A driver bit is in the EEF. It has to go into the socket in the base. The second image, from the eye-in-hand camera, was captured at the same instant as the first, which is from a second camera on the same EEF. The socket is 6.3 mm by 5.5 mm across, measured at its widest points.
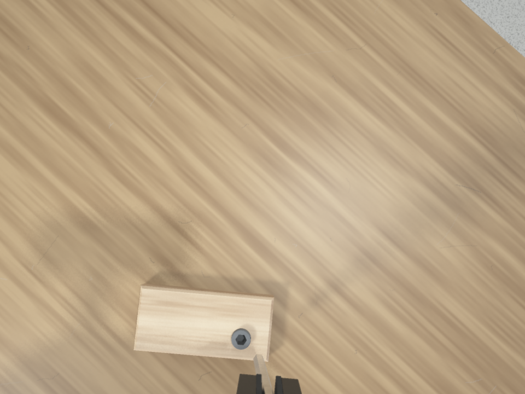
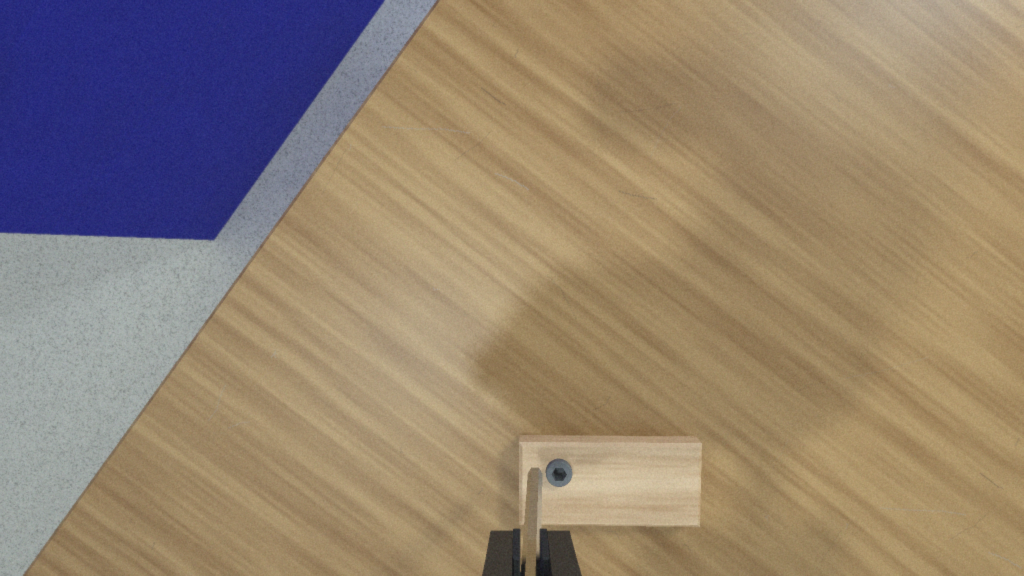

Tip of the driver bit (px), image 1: (258, 359)
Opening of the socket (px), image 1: (241, 339)
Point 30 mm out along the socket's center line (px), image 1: (239, 358)
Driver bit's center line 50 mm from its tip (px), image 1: (265, 390)
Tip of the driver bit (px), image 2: (535, 472)
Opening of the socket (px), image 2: (559, 474)
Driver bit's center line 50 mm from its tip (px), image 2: (531, 555)
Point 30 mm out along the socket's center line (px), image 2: (563, 509)
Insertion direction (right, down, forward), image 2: [0.02, -0.07, 1.00]
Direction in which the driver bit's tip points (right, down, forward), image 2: [0.05, -0.15, 0.99]
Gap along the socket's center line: 12 mm
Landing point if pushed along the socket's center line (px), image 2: (534, 461)
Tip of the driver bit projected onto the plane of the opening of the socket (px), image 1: (257, 351)
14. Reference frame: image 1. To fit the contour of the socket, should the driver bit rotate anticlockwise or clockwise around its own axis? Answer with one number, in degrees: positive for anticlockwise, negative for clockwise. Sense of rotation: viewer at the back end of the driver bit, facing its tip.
0
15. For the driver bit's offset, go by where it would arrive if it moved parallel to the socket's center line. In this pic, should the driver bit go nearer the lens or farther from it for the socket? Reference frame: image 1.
Nearer
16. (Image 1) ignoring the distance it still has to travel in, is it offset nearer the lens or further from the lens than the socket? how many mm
further from the lens, 7 mm
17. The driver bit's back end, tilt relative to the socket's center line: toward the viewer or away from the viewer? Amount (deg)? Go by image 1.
Toward, 5°
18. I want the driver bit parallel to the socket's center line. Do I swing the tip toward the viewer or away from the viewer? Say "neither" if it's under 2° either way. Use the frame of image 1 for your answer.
Toward
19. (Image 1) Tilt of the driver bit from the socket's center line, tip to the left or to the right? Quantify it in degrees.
Left, 2°
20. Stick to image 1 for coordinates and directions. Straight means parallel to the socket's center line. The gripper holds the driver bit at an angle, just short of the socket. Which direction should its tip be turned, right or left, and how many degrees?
Right, 2 degrees
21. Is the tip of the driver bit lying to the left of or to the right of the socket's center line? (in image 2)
Left
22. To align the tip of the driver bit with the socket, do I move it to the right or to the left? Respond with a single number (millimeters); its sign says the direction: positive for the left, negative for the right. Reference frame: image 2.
-9
